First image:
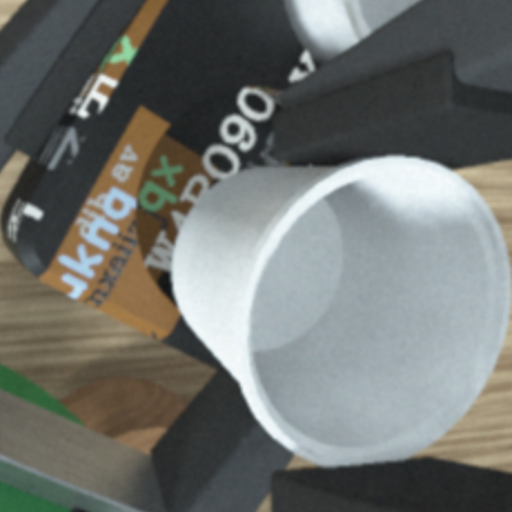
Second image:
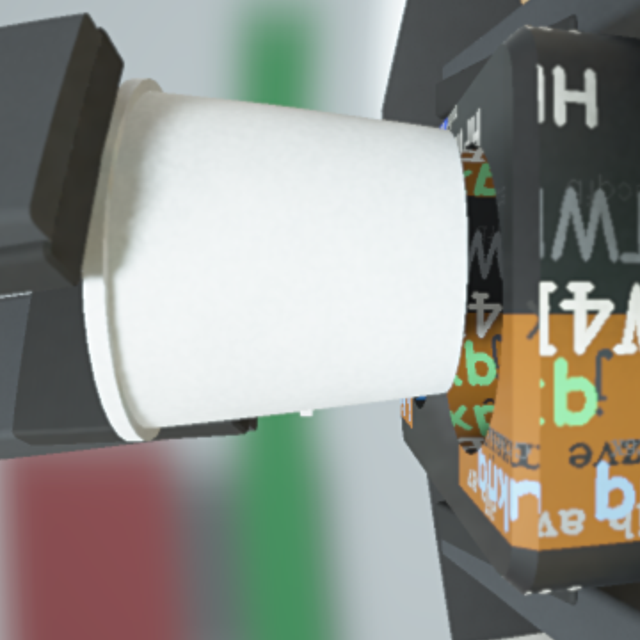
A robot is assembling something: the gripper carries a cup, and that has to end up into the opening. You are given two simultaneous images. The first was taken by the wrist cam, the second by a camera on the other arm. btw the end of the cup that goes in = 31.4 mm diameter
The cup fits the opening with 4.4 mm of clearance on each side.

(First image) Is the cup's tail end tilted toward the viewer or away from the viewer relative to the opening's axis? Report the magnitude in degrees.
0 deg
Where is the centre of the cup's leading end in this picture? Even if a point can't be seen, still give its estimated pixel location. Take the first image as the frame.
(262, 262)
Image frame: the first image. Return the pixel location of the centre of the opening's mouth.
(251, 209)
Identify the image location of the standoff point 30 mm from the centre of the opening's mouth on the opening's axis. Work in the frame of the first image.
(345, 242)
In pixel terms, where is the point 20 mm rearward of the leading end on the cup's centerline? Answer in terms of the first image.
(323, 290)
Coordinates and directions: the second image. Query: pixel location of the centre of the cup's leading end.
(441, 261)
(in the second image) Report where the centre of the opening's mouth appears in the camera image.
(465, 298)
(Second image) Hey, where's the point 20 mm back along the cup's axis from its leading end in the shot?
(273, 260)
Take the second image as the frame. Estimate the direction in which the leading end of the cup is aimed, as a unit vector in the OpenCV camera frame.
[0.98, 0.00, 0.22]
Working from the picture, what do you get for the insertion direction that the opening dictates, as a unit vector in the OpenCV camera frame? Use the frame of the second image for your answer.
[0.98, 0.00, 0.22]
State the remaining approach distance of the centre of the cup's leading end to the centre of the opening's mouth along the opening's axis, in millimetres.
4.3 mm
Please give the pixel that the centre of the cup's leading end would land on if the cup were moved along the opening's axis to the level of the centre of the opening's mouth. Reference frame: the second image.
(476, 261)
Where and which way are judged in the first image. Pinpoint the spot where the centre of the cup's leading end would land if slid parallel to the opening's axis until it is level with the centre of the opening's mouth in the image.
(251, 257)
